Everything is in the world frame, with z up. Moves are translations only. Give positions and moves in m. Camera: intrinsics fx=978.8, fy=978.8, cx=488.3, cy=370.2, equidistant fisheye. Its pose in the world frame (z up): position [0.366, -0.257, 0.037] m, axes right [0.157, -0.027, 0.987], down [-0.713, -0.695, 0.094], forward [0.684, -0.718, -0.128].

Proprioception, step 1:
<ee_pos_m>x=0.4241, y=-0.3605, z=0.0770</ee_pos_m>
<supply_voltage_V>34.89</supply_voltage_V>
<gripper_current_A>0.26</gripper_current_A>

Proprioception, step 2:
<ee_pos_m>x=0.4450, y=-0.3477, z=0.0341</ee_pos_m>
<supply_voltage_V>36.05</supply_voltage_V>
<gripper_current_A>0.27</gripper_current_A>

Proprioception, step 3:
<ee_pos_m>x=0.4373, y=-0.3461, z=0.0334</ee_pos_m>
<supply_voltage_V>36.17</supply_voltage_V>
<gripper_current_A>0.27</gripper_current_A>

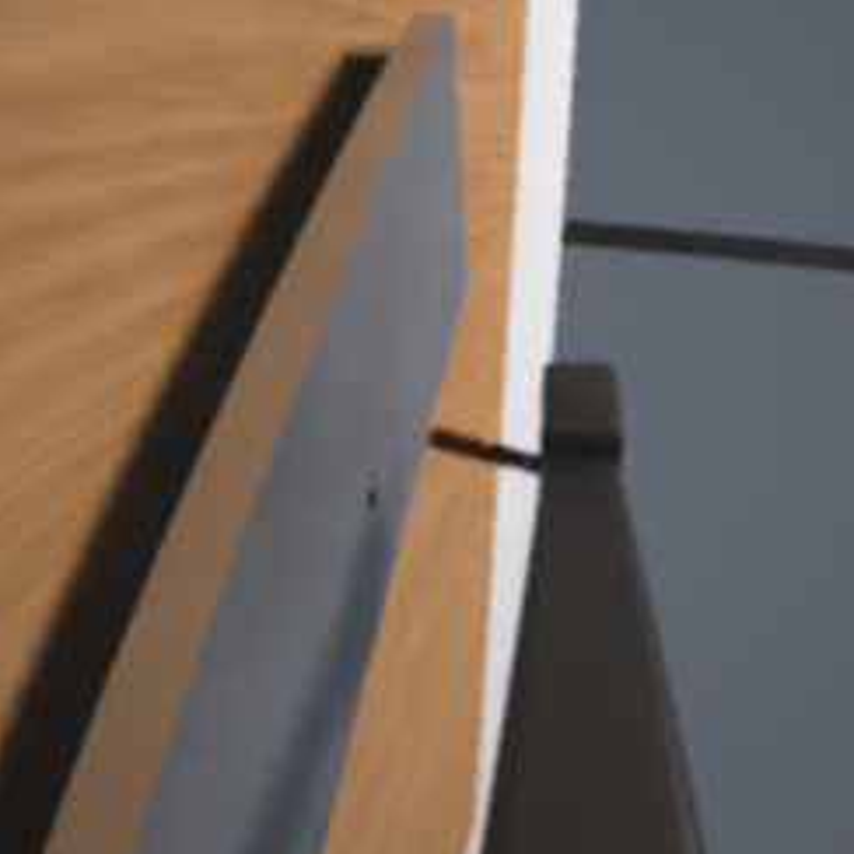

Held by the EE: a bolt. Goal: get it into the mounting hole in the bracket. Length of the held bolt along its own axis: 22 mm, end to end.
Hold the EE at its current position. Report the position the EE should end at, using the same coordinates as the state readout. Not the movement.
x=0.4373, y=-0.3461, z=0.0334
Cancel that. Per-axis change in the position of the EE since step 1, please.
x=0.0132, y=0.0144, z=-0.0436
